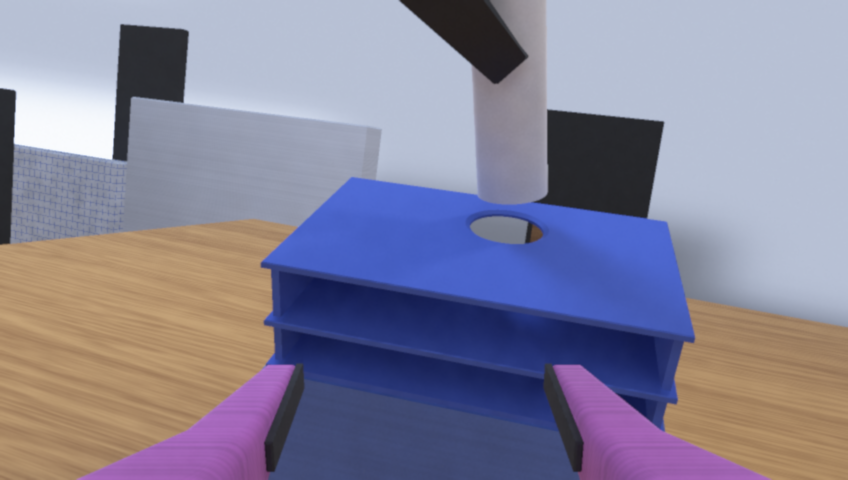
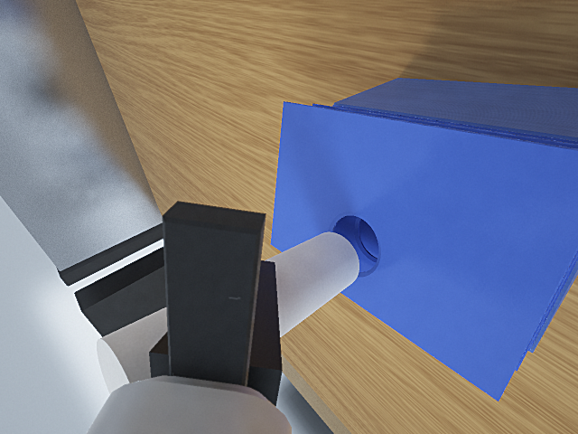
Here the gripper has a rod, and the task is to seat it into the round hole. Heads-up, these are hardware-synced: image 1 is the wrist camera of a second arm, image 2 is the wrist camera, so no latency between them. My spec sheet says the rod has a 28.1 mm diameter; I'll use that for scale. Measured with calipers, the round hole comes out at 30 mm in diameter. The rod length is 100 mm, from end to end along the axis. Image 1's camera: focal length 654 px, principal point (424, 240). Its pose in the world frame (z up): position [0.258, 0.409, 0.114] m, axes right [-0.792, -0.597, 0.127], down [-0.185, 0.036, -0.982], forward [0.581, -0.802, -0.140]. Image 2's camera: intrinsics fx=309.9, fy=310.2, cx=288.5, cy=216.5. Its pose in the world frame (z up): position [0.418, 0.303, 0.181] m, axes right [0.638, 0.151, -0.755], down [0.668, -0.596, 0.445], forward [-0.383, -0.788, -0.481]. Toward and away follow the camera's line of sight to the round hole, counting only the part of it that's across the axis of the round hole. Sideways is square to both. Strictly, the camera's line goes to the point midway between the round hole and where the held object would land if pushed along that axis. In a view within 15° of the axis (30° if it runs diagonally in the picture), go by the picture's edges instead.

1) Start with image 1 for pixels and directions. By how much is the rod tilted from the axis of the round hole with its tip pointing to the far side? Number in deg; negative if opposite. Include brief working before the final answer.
If it were straight, the rod would be seen about 70° from end-on
It's seen about 71° from end-on
Its rear end leans 71 - 70 = 1° to the far side, so its tip points to the near side
=> -1
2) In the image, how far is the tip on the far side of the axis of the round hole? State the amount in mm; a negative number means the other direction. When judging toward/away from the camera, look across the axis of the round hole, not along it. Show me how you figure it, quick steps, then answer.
Image 1: tip at (512, 192), round hole at (506, 225)
Image 2: tip at (333, 259), round hole at (352, 244)
Let g be the gap along the axis, d the offset away from image 1's camera, and s the offset to the right in image 1
s ≈ 0.4 mm
In image 1 it looks 13.6 mm out along the axis: 0.92 g + 0.4 d = 13.6
In image 2 it looks 3.7 mm across the axis (down is positive): 0.8 d - 0.59 s = 3.7
Solving: g = 12.6 mm, d = 4.9 mm
=> 4.9
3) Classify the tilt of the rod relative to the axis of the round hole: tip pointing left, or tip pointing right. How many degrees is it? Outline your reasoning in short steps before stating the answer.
Tip at (512, 192)
50 mm back along its center line: (508, 66)
If it were straight, that would be at (527, 67)
The difference has a component of 18.8 px left
At about 2.69 px/mm, that's 18.8 / 2.69 = 7.0 mm
Its rear end leans asin(7.0 / 50) = 8° that way, so its tip points right
=> right, 8°
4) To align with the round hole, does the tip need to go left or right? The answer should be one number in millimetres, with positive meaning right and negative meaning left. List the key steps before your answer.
Tip at (512, 192), round hole at (506, 225)
Gap along the axis ≈ 12.7 mm
Pushed straight in, it lands at (508, 221)
Its miss has a component of 1.1 px right
Scale that way ≈ 2.45 px/mm
Offset = 1.1 / 2.45 = 0.4 mm
=> -0.4
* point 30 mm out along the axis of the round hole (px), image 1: (515, 155)
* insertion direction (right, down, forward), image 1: [-0.06, 0.90, 0.43]
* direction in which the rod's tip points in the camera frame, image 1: [0.08, 0.92, 0.38]
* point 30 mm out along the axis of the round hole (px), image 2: (310, 260)
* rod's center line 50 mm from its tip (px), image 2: (259, 304)
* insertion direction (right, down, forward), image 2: [0.76, -0.18, 0.63]
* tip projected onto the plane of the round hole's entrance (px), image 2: (350, 253)
